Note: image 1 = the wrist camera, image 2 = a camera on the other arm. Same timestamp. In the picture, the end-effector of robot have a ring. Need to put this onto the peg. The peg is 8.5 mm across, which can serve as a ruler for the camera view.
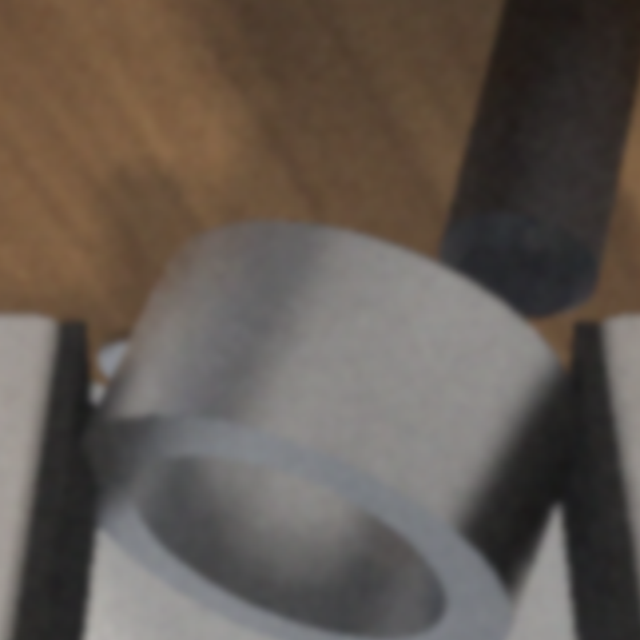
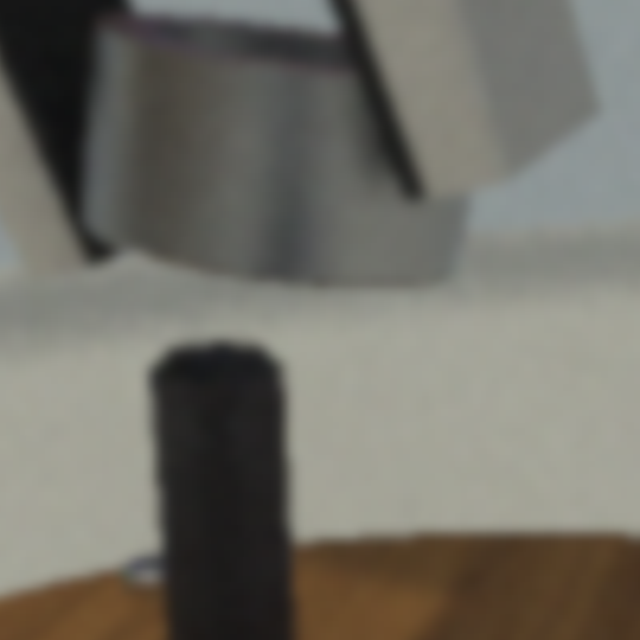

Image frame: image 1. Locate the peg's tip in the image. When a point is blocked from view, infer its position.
x=514, y=283
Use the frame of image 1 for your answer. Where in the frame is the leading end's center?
x=370, y=360
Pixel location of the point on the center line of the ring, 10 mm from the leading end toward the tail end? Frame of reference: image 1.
x=297, y=528
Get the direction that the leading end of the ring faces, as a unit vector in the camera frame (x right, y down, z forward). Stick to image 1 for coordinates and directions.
[0.35, -0.81, 0.47]
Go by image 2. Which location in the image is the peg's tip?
x=215, y=350
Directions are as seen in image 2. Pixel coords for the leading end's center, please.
x=275, y=244
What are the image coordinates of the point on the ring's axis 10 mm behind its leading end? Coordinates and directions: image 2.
x=291, y=70
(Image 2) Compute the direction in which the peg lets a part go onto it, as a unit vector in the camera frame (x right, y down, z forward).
[0.00, 0.93, 0.37]
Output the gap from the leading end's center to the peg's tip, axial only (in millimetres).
7 mm
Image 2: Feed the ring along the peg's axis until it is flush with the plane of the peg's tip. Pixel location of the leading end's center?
x=280, y=364
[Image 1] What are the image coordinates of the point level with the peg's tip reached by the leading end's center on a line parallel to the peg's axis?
x=400, y=249
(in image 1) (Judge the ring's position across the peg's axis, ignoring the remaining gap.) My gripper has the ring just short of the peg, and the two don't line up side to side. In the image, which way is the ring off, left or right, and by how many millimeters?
Left, 6 mm
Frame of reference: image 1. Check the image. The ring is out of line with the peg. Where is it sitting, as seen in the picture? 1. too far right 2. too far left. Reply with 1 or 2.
2
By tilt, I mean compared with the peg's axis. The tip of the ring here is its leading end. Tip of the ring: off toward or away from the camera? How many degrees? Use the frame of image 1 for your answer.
Toward, 4.3°
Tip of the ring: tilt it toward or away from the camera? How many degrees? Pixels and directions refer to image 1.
Away, 4.3°
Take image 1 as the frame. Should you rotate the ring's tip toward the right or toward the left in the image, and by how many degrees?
Toward the left, 7.1°
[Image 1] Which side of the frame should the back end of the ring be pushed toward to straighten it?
Right
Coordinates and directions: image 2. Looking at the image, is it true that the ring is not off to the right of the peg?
No
